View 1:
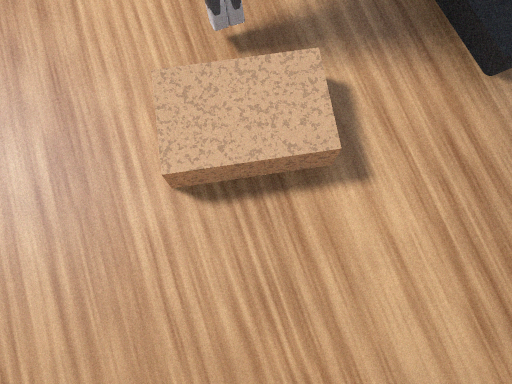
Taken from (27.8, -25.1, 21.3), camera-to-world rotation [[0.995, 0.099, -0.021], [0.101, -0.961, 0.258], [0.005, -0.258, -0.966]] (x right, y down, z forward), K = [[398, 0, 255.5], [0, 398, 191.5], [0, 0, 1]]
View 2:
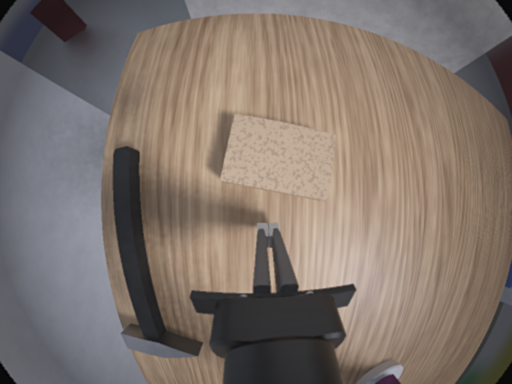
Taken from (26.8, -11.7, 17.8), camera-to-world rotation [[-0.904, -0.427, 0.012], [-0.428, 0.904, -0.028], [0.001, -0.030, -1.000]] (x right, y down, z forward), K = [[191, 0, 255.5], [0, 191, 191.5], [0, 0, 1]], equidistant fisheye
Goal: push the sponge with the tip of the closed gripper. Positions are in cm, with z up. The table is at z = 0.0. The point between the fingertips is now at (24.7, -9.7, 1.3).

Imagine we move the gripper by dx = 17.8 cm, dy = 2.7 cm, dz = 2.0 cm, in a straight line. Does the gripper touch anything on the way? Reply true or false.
false
